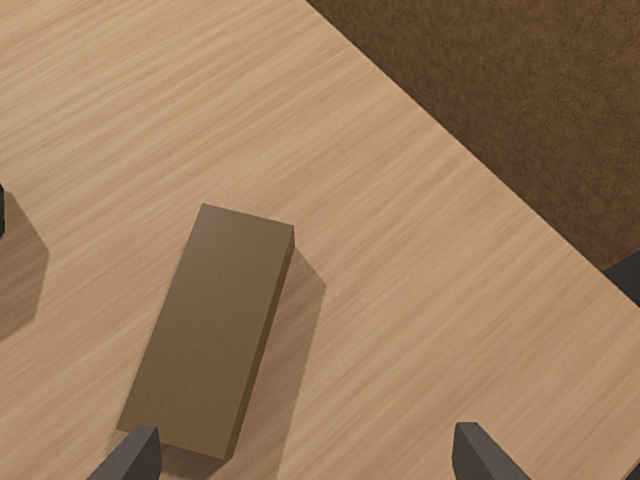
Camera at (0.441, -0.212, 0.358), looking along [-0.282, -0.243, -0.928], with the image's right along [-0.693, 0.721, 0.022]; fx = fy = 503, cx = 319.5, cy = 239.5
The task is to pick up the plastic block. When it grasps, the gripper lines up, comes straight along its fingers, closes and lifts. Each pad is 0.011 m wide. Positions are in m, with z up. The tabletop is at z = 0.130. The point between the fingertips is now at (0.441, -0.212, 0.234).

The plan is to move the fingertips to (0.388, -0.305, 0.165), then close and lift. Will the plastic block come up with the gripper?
No.

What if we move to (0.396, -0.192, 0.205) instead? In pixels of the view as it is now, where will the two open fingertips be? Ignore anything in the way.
(349, 376) and (572, 373)

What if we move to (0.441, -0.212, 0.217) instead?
(177, 445) and (436, 441)
